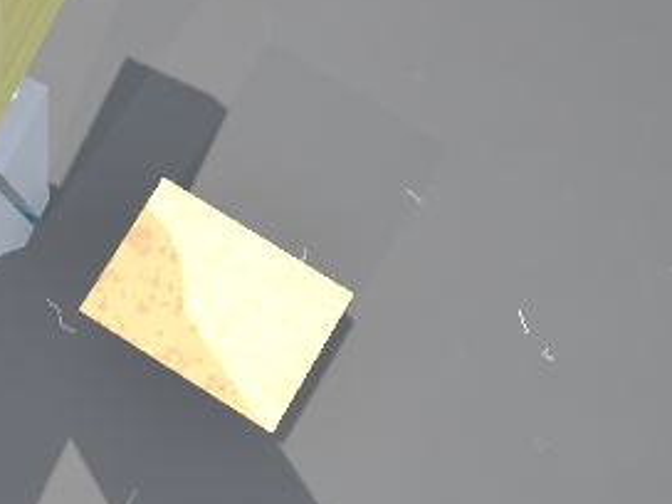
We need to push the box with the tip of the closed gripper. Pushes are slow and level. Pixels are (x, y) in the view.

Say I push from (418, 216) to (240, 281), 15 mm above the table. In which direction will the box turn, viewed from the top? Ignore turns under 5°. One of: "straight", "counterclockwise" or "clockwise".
straight
